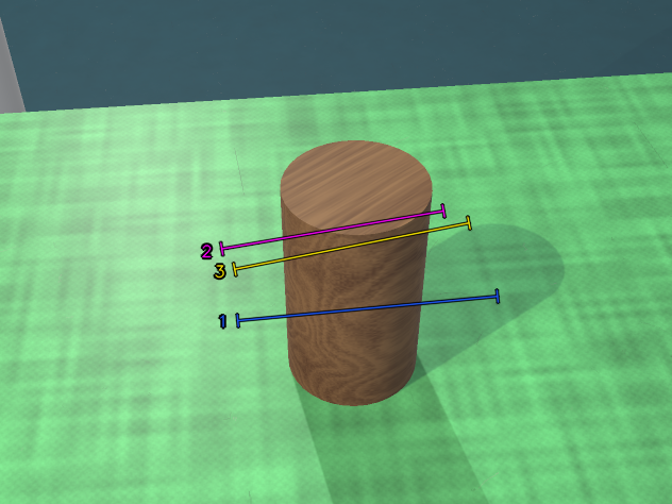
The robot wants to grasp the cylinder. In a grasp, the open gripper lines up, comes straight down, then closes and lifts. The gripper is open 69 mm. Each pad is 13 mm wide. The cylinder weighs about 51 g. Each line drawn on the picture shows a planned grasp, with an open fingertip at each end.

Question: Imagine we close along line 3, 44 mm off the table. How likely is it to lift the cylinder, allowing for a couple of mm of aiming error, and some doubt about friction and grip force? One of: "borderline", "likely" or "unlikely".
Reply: likely
